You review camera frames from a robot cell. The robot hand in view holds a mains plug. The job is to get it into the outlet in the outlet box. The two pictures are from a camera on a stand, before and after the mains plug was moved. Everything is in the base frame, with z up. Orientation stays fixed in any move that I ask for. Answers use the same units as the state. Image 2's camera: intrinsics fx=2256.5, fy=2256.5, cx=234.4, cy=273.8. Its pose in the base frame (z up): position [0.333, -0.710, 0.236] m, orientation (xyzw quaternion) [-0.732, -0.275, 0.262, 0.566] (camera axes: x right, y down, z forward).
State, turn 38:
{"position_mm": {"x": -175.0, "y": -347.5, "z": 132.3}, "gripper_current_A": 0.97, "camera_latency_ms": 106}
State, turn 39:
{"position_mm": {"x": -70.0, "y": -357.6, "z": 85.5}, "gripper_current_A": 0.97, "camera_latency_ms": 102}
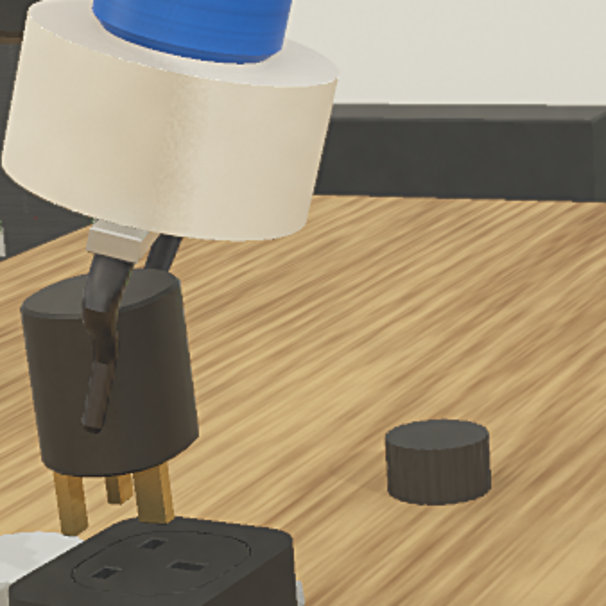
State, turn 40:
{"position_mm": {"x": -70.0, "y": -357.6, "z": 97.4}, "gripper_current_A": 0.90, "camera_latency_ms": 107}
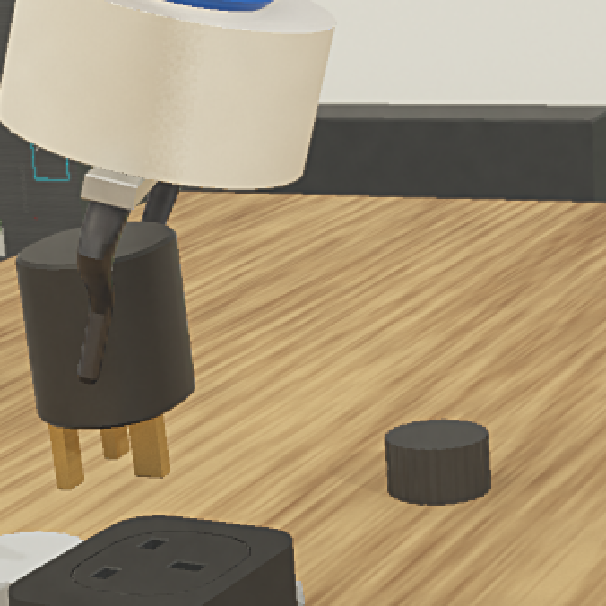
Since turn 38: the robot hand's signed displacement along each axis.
{"x": 105.0, "y": -10.1, "z": -34.9}
